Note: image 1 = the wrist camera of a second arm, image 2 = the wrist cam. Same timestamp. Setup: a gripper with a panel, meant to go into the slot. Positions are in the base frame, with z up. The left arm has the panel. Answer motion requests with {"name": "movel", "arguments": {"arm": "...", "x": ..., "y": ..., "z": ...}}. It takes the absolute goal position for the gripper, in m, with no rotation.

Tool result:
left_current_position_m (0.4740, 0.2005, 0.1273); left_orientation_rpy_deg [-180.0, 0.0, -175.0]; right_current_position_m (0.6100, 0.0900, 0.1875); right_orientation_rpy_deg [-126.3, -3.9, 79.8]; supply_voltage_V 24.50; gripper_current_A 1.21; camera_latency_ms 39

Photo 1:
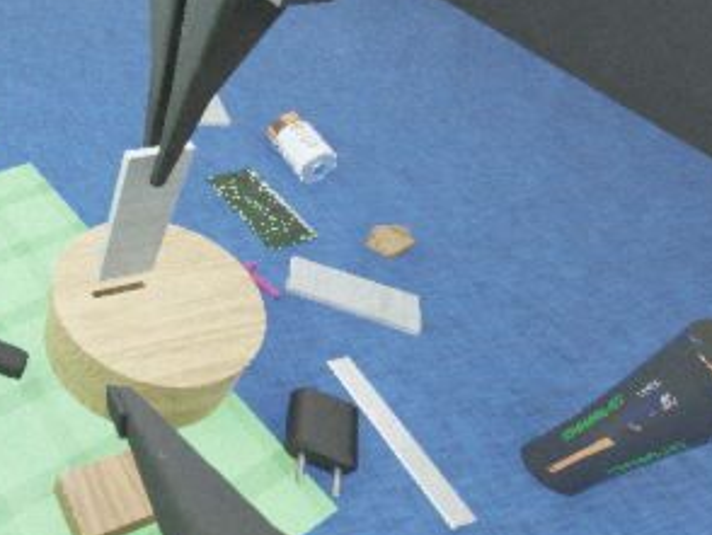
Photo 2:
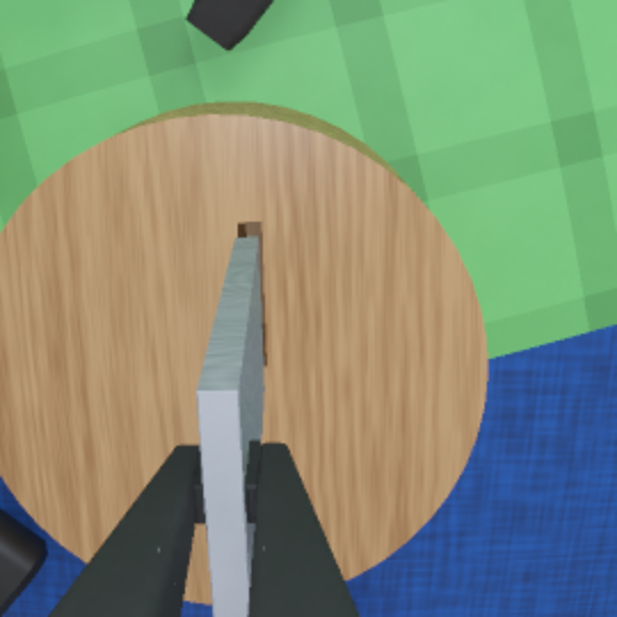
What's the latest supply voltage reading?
24.50 V
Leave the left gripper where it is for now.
{"name": "movel", "arguments": {"arm": "left", "x": 0.4740, "y": 0.2005, "z": 0.1273}}
